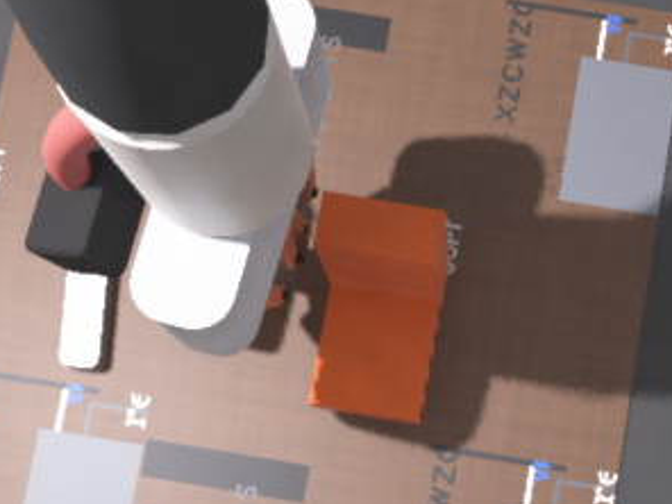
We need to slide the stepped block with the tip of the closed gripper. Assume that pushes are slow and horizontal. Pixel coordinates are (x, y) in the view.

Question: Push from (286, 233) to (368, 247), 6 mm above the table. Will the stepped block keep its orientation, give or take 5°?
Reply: No.
